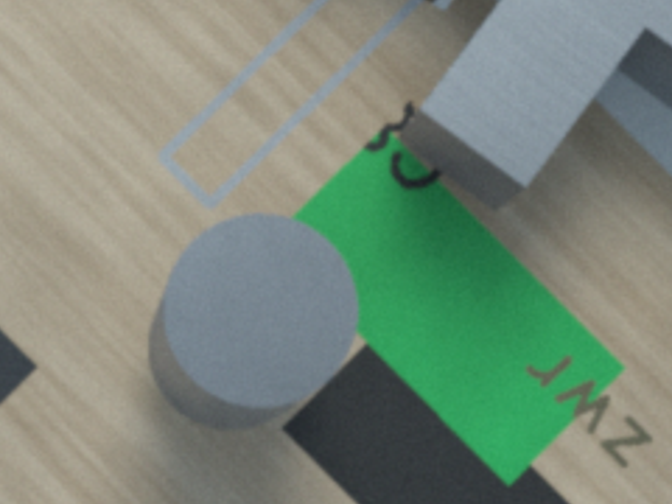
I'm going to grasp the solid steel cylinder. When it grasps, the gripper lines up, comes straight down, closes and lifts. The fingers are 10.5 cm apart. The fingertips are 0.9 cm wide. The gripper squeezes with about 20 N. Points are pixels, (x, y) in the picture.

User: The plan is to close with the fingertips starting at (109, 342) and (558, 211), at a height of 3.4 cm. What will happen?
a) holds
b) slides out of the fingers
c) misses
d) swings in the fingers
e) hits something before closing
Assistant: a
